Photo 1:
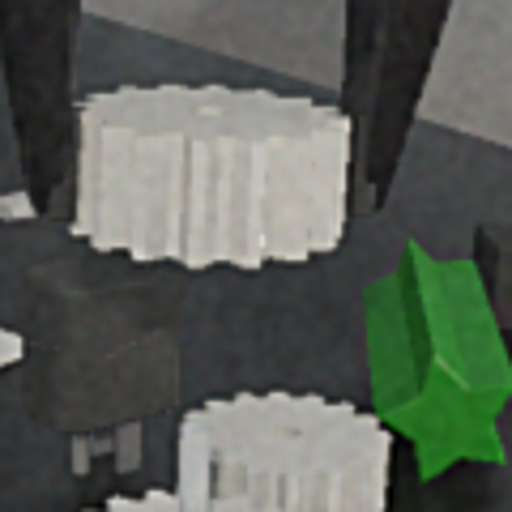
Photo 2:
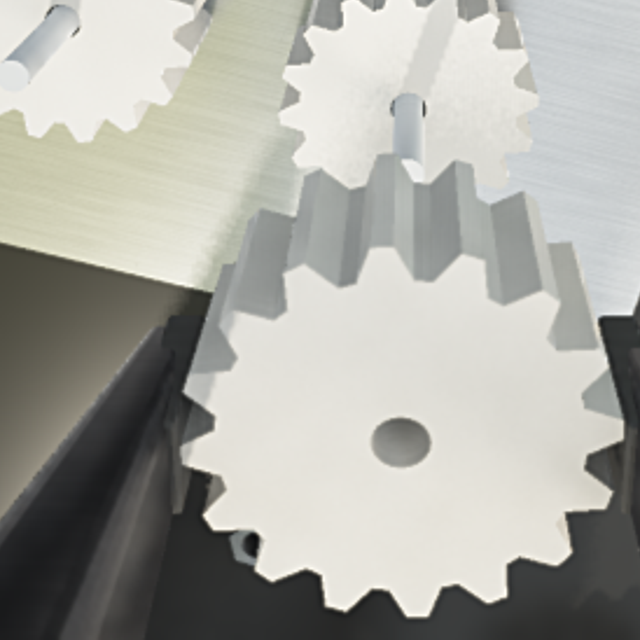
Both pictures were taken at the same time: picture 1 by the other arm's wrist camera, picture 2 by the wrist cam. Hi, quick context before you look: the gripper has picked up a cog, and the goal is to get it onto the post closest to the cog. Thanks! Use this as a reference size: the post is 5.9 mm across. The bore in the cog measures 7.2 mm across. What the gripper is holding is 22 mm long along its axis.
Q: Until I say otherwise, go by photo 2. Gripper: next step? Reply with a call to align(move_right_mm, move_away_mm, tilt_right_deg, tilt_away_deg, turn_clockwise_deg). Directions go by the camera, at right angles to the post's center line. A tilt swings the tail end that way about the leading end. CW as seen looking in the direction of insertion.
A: align(0.3, 0.0, 0, 0, 0)
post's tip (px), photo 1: (196, 427)
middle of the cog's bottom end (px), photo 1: (204, 225)
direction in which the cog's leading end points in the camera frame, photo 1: [-0.05, 0.97, 0.25]
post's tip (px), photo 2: (407, 174)
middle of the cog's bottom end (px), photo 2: (402, 324)
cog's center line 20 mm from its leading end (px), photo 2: (401, 429)
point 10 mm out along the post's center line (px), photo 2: (407, 203)
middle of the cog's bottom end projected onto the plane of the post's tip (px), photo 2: (405, 174)
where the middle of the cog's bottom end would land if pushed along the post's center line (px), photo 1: (195, 427)
